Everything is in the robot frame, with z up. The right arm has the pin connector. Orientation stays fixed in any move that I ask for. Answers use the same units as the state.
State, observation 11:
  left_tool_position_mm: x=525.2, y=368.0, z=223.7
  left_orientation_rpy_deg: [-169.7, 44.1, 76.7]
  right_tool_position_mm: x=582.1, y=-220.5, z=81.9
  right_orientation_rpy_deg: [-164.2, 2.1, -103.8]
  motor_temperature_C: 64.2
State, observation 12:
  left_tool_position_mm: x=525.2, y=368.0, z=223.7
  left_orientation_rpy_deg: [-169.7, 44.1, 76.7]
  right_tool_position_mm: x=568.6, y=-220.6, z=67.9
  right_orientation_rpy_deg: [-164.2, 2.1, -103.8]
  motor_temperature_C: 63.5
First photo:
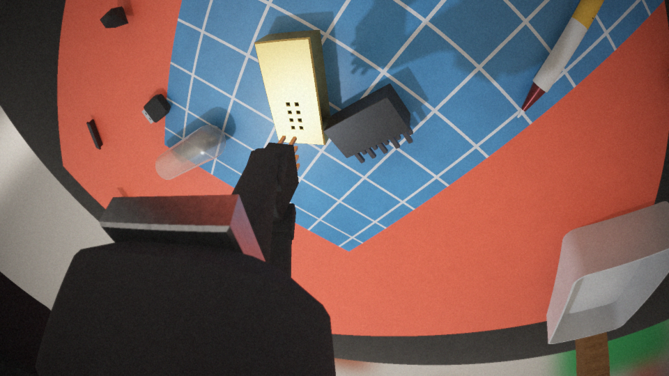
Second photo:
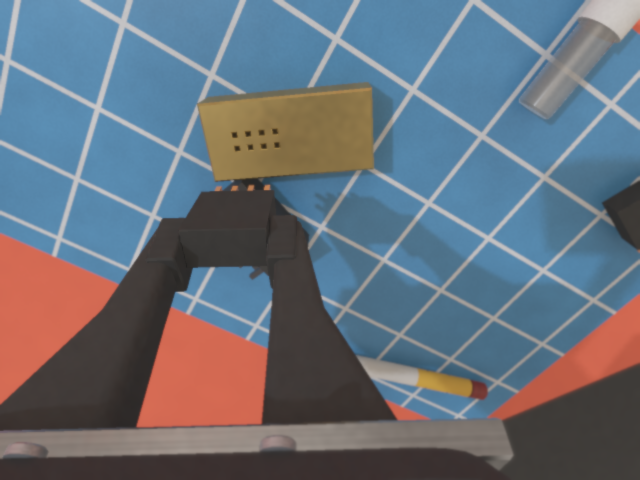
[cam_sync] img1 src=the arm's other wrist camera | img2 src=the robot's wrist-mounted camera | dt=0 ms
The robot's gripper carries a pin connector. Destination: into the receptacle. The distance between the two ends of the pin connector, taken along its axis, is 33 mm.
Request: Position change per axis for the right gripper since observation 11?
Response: x=-13.5, y=-0.1, z=-14.0
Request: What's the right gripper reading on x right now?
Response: 568.6
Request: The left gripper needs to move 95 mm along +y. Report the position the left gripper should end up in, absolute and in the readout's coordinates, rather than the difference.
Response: x=525.2, y=463.0, z=223.7
